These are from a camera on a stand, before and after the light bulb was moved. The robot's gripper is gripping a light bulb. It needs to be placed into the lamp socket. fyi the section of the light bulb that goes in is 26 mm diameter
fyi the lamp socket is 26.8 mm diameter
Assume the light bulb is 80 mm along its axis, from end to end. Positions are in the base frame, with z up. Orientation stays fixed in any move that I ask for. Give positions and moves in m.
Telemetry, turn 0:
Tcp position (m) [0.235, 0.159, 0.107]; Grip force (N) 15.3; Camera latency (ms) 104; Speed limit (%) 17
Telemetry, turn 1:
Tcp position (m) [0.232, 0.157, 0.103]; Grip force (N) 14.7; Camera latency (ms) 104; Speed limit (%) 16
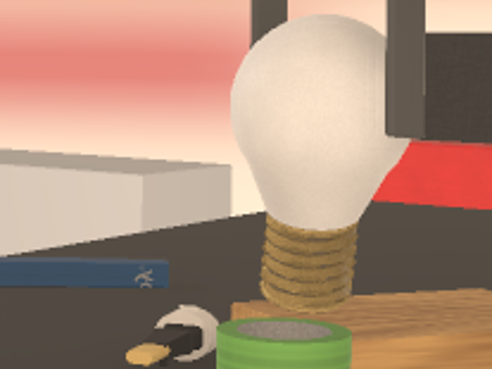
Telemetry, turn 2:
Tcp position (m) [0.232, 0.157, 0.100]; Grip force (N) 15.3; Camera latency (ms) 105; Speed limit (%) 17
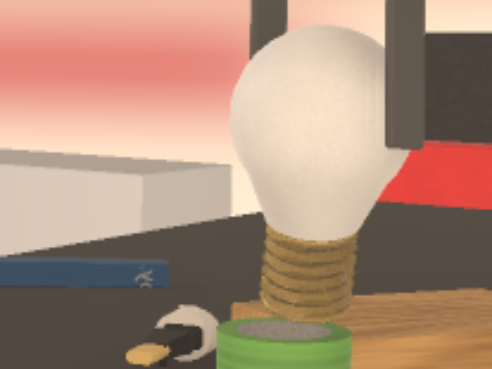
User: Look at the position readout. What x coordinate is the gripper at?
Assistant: 0.232
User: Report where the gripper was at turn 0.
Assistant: [0.235, 0.159, 0.107]
